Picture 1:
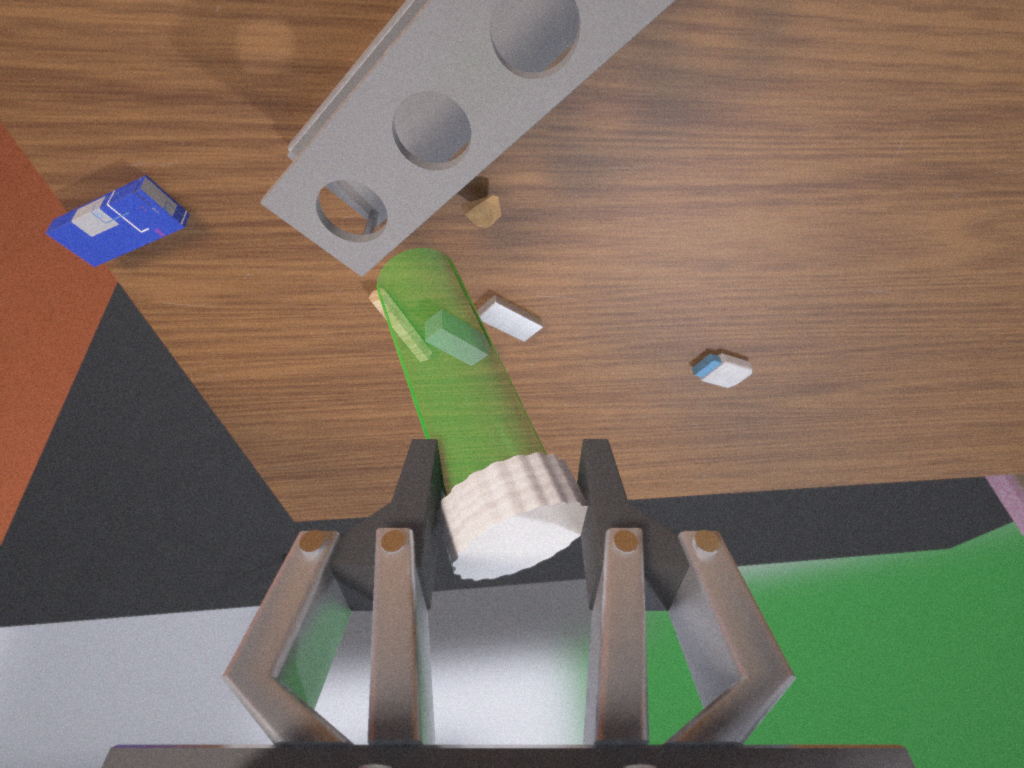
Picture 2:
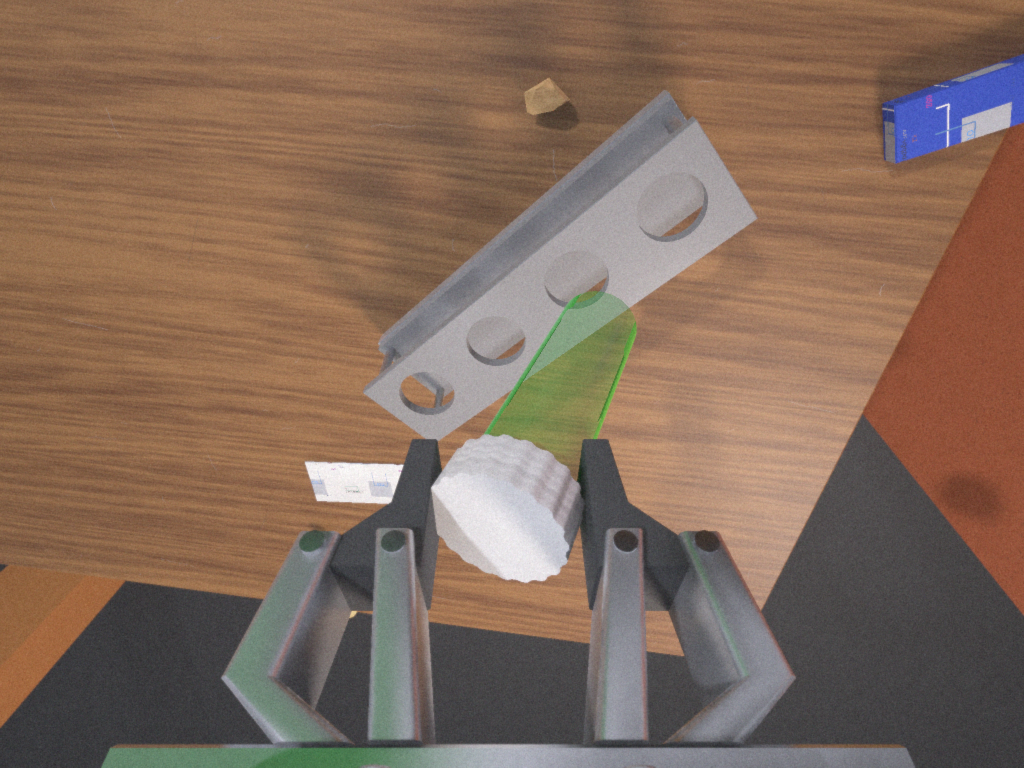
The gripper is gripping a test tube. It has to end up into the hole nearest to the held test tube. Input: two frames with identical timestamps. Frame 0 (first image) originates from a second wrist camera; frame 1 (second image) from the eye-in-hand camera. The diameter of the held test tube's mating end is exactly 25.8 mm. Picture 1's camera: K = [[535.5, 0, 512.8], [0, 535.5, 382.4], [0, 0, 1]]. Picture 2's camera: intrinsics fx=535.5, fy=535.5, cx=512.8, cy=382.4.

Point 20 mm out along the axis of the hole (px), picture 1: (426, 159)
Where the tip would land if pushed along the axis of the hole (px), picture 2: (579, 245)
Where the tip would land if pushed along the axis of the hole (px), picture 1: (436, 176)
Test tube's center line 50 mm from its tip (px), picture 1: (465, 398)
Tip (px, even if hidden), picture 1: (417, 280)

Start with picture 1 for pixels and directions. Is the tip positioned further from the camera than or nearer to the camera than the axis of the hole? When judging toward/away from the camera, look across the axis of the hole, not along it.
Further

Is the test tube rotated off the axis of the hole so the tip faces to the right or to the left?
Left

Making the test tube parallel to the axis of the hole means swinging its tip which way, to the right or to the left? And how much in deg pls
Right, 20 degrees
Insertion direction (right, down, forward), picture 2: [0.00, -0.61, 0.79]
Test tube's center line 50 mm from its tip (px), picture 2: (554, 412)
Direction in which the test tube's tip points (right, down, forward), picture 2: [0.36, -0.55, 0.76]
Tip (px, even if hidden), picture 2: (598, 324)

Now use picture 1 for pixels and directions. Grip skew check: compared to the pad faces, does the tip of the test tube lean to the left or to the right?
Left
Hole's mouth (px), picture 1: (431, 133)
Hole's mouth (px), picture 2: (576, 280)

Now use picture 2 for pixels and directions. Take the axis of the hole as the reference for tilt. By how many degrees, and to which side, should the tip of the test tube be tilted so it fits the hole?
20° to the left

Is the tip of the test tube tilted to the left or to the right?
The tip is tilted to the right.
